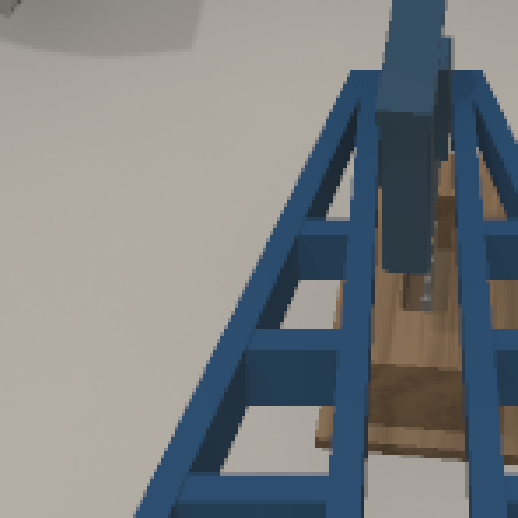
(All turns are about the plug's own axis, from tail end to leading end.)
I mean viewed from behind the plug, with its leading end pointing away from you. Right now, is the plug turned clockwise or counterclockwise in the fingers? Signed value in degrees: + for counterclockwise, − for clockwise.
-6

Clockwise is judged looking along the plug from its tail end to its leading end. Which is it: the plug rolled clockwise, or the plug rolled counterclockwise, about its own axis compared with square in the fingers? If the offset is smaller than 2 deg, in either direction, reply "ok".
Clockwise
